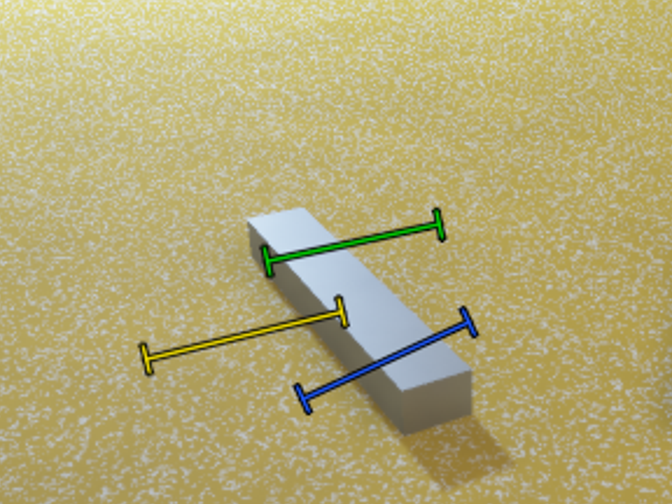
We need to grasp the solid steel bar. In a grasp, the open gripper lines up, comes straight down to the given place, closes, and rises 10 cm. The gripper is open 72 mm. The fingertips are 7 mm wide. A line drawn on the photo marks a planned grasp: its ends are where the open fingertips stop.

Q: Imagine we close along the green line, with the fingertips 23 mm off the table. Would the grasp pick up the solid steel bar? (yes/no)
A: no
